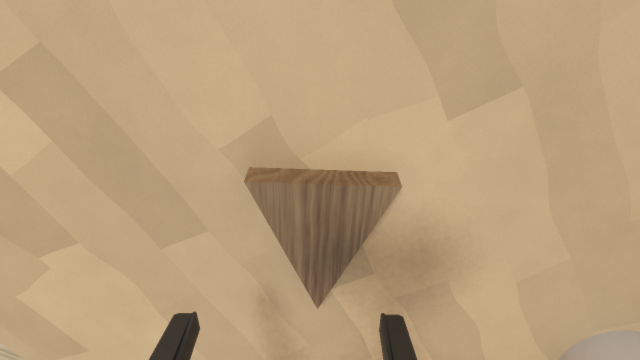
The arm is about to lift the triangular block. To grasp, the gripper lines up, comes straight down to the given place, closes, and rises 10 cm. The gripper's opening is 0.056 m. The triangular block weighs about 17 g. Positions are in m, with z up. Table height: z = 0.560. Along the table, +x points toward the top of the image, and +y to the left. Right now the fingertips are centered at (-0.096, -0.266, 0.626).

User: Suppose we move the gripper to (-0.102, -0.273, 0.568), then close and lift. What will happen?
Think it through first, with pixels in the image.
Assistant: Open fingertips: (252, 221) and (378, 222)
Their height above the table: 0.008 m
Way in: clear.
The fingers overlap it by 0.004 m from their tips.
Width at the pads: 0.048 m
Once gripped, the pads press on it about 25° from head-on.
Weight: about 17 g
Center of mass: (321, 223), 0.003 m horizontally from the middle of where it's gripped
The pads can hold that.
Answer: It's held firmly, and lifts cleanly.
